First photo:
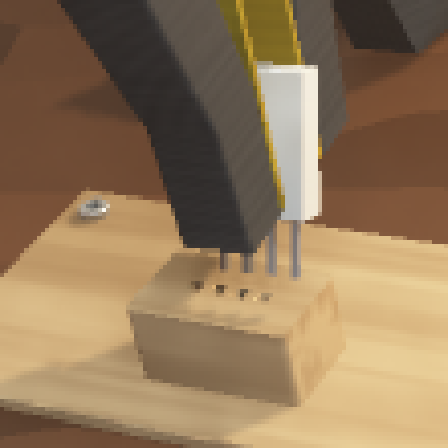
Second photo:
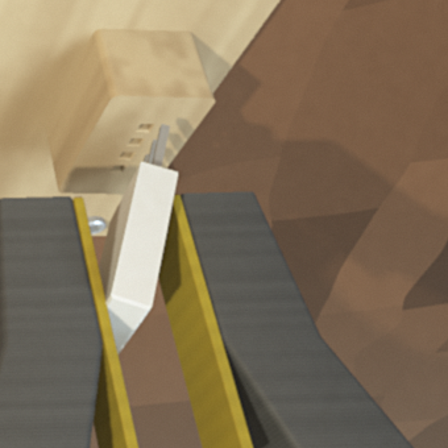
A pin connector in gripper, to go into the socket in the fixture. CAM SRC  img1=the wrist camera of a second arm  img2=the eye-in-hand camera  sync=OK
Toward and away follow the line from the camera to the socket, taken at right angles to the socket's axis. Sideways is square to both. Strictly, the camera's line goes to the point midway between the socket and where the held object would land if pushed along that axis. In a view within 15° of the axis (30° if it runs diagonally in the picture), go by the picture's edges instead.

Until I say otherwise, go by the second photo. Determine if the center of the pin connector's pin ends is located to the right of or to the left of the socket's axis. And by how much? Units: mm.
2.7 mm right
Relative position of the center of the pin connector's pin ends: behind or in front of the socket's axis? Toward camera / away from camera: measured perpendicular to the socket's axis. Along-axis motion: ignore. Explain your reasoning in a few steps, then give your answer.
The second photo: tip at (152, 149), socket at (131, 149)
The first photo: tip at (260, 273), socket at (229, 291)
Let g be the gap along the axis, d the offset away from the second photo's camera, and s the offset to the right in the second photo
s ≈ 2.7 mm
In the second photo it looks 0.7 mm out along the axis: 0.86 g + 0.52 d - 0.01 s = 0.7
In the first photo it looks 4.5 mm across the axis (right is positive): -0.99 d - 0.16 s = 4.5
Solving: g = 3.9 mm, d = -5.0 mm
So: In front
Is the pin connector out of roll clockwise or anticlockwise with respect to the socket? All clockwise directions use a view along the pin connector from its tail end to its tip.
Anticlockwise
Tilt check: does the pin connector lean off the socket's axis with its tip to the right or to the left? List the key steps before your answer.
Tip at (152, 149)
20 mm back along its center line: (125, 275)
If it were straight, that would be at (190, 285)
The difference has a component of 60.6 px to the left
At about 8.63 px/mm, that's 60.6 / 8.63 = 7.0 mm
Its tail end leans asin(7.0 / 20) = 20° that way, so its tip points to the right
So: Right
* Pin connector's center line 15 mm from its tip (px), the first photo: (259, 160)
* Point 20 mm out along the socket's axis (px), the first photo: (199, 165)
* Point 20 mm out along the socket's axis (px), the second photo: (165, 277)
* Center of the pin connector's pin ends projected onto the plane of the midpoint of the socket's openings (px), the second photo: (146, 126)
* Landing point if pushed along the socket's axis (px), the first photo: (265, 297)
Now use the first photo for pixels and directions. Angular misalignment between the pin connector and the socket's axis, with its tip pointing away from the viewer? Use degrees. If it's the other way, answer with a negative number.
-19
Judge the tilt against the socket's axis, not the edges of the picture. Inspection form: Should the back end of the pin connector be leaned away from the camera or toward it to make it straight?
The back end should be leaned 19° toward the camera.
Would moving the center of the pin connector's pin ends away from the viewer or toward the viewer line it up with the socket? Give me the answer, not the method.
Away
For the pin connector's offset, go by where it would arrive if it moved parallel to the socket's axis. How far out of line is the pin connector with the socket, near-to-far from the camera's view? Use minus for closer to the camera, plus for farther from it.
-3.4 mm
